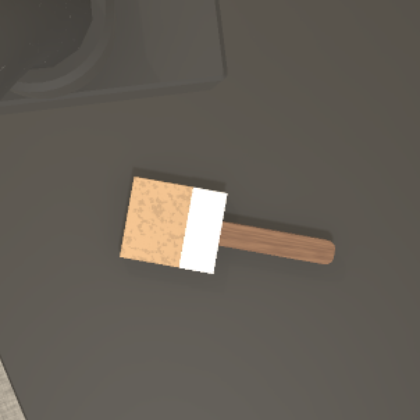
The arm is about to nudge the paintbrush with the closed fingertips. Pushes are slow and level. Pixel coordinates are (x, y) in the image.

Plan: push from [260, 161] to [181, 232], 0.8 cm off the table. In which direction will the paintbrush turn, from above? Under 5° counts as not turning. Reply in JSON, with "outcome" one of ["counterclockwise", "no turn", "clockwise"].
{"outcome": "counterclockwise"}
